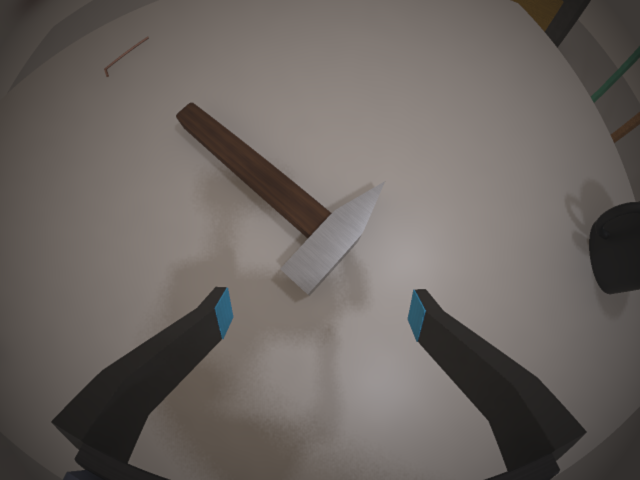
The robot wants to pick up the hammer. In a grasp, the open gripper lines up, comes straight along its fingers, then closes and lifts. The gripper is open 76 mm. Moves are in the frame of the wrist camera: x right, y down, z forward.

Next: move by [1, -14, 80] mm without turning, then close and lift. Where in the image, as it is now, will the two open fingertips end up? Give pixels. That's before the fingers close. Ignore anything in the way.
[267, 257] and [375, 258]

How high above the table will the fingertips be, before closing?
10 mm

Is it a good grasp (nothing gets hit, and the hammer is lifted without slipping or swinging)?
Yes.
